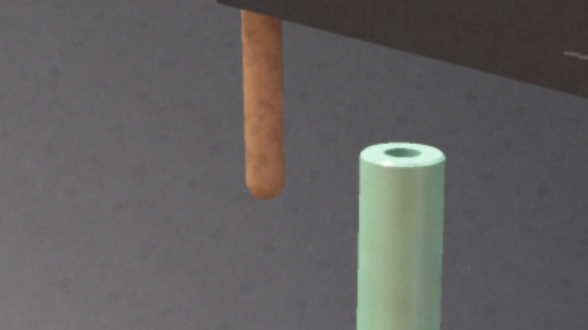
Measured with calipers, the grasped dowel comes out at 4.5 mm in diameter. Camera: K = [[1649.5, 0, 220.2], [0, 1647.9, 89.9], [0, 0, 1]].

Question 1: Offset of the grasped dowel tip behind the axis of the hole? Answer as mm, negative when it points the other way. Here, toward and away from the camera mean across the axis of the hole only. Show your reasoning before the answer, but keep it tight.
Tip at (266,198), hole at (402,152)
Gap along the axis ≈ 2.1 mm
Pushed straight in, it lands at (266,216)
Its miss has a component of 65.9 px toward the viewer
Scale that way ≈ 2.21 px/mm
Offset = 65.9 / 2.21 = 29.8 mm
Final answer: -29.8
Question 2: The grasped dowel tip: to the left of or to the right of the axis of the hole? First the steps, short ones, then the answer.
Tip at (266,198), hole at (402,152)
Gap along the axis ≈ 2.1 mm
Pushed straight in, it lands at (266,216)
Its miss has a component of 134.8 px to the left
Scale that way ≈ 8.16 px/mm
Offset = 134.8 / 8.16 = 16.5 mm
Final answer: Left
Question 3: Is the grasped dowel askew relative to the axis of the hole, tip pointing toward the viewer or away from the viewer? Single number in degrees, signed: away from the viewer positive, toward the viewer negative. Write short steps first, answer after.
If it were straight, the grasped dowel would be seen about 74° from end-on
It's seen about 75° from end-on
Its rear end leans 75 - 74 = 1° away from the viewer, so its tip points toward the viewer
Final answer: -1
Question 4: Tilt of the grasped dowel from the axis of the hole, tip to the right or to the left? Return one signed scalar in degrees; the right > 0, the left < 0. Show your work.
Tip at (266,198)
20 mm back along its center line: (261,25)
If it were straight, that would be at (267,26)
The difference has a component of 5.5 px to the left
At about 8.96 px/mm, that's 5.5 / 8.96 = 0.6 mm
Its rear end leans asin(0.6 / 20) = 2° that way, so its tip points to the right
Final answer: 2
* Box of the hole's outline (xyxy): [383, 148, 421, 157]
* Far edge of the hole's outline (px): (401,148)
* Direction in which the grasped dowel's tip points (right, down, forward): [0.03, 0.98, 0.20]
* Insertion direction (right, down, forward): [0.00, 0.98, 0.22]
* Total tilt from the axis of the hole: 2°
